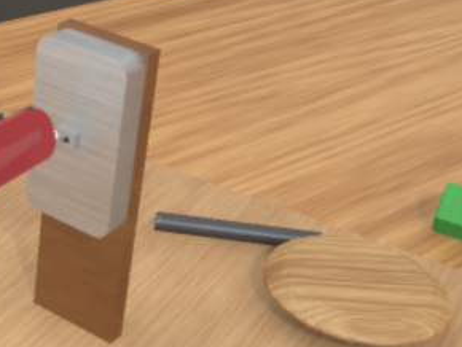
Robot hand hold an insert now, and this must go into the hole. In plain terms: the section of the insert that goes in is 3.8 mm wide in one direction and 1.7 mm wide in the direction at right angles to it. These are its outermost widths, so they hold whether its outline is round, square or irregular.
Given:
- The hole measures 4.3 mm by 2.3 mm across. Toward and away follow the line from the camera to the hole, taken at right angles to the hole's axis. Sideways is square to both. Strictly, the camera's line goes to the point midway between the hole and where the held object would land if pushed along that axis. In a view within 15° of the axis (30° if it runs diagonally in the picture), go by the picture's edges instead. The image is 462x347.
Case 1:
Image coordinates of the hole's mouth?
(64,139)

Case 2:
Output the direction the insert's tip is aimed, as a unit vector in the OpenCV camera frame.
[0.46, 0.04, 0.89]

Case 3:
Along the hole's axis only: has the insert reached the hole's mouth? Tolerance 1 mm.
yes

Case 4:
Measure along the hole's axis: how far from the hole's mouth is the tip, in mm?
1 mm

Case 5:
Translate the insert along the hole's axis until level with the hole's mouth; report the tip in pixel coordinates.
(61,136)

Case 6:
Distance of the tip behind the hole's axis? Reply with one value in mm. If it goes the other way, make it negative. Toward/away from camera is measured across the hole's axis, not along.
1

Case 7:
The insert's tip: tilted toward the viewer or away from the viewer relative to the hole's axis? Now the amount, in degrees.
Unclear from this view: somewhere between 14.0° toward and 36.0° away. I'd look again from closer, or from another side.

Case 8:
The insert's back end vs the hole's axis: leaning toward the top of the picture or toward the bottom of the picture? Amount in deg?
Hard to tell from this view: somewhere between 58.0° up and 8.0° up. I'd look again from closer, or from another side.

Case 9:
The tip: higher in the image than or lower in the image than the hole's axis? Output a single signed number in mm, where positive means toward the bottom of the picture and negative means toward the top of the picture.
-1

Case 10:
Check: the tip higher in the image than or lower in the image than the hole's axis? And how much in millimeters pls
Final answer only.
higher, 1 mm

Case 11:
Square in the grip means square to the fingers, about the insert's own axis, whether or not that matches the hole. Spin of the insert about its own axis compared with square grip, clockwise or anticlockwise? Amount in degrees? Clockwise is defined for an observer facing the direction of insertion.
Hard to tell from this view: somewhere between 24.0° clockwise and 22.0° anticlockwise. A closer look or another angle would help.

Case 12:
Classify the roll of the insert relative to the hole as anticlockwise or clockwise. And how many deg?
Hard to tell from this view: somewhere between 14.0° anticlockwise and 61.0° anticlockwise. A closer look or another angle would help.

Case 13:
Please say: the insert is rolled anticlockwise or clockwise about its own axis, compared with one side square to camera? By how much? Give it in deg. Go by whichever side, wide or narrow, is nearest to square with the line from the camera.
Unclear from this view: somewhere between 1.0° anticlockwise and 48.0° anticlockwise. A closer look or another angle would help.
